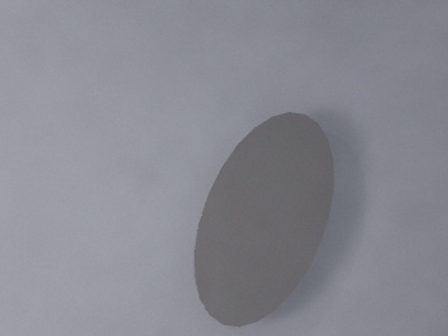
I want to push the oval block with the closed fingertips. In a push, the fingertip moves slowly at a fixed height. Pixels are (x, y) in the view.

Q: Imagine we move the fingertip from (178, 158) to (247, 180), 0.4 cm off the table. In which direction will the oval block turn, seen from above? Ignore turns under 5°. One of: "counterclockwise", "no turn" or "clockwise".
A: clockwise
